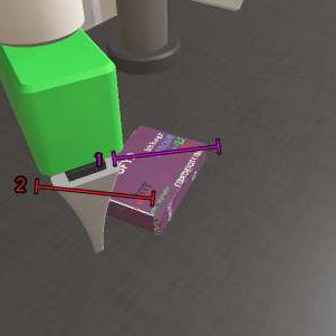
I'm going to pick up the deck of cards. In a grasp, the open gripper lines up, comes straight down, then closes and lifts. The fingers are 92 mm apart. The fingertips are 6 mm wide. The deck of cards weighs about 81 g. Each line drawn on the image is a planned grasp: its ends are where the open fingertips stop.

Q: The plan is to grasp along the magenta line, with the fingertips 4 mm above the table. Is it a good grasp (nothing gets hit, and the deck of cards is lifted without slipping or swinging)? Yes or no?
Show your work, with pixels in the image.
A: Open fingertips: (114, 158) and (218, 146)
Way in: clear.
The fingers overlap it by 14 mm from their tips.
They meet a corner or a slope.
That's too steep for friction to hold.
Answer: No
